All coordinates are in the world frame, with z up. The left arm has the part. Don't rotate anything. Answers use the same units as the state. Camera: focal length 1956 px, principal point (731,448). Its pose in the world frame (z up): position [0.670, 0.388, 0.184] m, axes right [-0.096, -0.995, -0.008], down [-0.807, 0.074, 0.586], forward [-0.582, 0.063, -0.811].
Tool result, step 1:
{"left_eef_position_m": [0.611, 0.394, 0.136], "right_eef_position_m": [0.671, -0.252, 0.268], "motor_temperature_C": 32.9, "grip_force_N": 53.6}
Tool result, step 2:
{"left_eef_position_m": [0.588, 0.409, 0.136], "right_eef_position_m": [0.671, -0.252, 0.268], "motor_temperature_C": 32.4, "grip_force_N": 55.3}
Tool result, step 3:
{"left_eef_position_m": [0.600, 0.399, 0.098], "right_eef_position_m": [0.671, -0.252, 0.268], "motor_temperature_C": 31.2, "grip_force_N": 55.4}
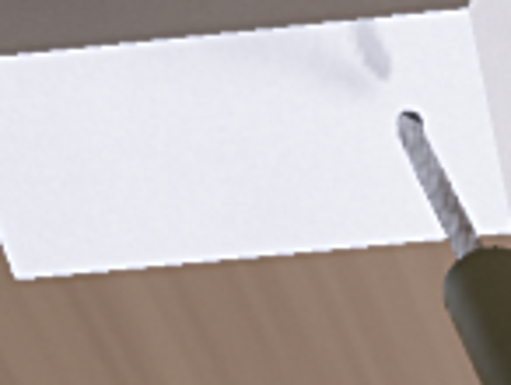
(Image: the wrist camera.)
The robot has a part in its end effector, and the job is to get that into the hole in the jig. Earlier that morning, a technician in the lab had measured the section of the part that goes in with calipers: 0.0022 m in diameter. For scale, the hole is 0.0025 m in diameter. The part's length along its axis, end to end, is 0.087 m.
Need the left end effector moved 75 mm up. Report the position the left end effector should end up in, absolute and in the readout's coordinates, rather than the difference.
[0.600, 0.399, 0.173]

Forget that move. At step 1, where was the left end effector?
[0.611, 0.394, 0.136]

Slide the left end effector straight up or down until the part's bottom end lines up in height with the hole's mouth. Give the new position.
[0.600, 0.399, 0.095]
